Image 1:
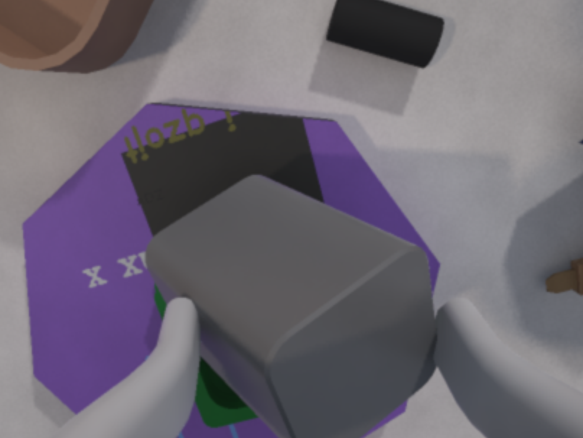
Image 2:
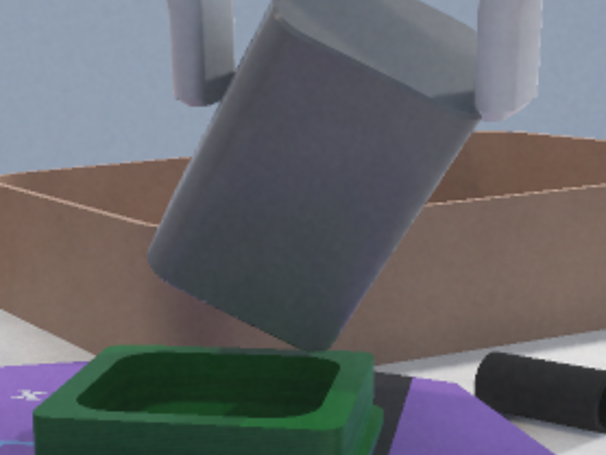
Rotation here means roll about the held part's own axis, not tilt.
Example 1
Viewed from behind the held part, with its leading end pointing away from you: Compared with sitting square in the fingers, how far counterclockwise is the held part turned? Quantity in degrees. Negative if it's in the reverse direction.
21
